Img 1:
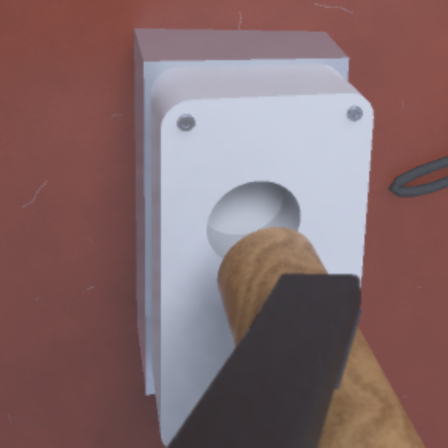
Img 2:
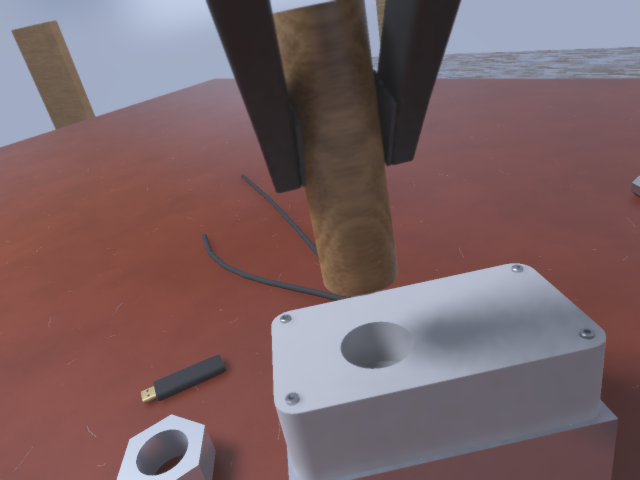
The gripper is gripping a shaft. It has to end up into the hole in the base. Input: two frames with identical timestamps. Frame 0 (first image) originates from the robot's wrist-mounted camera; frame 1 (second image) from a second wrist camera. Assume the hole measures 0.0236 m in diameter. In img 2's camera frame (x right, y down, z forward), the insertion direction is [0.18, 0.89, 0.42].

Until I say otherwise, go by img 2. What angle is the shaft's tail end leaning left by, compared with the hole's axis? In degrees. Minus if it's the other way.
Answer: 0
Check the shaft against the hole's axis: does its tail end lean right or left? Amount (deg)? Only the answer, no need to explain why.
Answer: 0°
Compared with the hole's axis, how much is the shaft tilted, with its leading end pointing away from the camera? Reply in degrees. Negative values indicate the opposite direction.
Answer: 0
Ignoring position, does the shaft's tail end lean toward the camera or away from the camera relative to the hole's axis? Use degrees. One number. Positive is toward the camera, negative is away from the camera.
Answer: 0
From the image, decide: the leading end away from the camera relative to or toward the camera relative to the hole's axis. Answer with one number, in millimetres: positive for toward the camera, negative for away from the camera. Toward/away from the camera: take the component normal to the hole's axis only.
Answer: +2.6
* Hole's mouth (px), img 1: (255, 223)
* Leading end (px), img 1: (268, 271)
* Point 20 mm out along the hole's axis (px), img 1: (272, 261)
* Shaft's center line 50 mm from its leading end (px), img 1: (332, 422)
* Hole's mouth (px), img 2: (376, 343)
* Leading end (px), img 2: (360, 275)
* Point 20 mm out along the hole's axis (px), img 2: (368, 291)
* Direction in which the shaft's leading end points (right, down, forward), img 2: [0.18, 0.89, 0.42]
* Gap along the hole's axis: 27.3 mm
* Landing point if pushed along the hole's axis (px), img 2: (372, 349)
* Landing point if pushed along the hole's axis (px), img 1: (245, 217)
